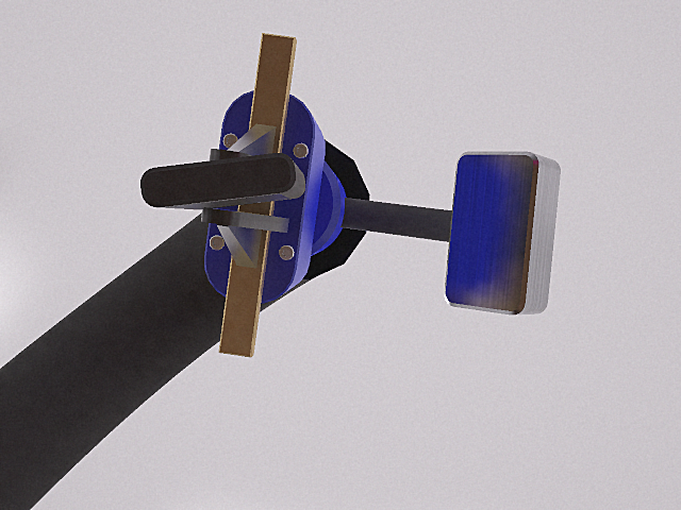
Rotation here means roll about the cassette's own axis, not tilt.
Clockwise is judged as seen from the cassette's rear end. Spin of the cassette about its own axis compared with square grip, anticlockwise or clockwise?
clockwise

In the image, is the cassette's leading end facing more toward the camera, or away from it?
toward

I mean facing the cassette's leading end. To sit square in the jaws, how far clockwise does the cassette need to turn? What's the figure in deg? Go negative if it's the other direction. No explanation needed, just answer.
+14.9

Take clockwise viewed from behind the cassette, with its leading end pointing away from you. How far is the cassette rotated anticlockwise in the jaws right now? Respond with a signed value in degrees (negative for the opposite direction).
-14.9
